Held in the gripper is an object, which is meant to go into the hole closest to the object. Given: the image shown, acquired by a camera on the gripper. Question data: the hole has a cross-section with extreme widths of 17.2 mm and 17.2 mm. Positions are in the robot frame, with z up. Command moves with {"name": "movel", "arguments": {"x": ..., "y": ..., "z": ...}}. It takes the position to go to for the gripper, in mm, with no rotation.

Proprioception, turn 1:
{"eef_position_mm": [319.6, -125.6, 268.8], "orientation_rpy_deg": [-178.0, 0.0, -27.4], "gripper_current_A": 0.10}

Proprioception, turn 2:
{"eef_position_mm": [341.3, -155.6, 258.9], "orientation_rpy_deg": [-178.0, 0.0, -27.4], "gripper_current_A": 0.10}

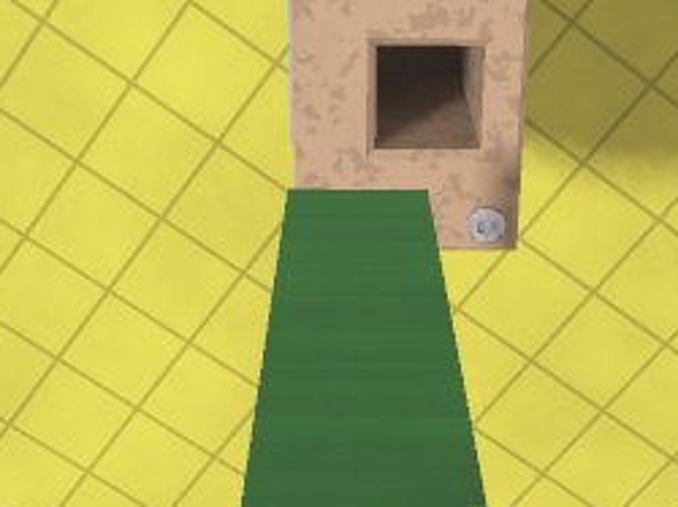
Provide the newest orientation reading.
[-178.0, 0.0, -27.4]

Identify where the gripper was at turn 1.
[319.6, -125.6, 268.8]
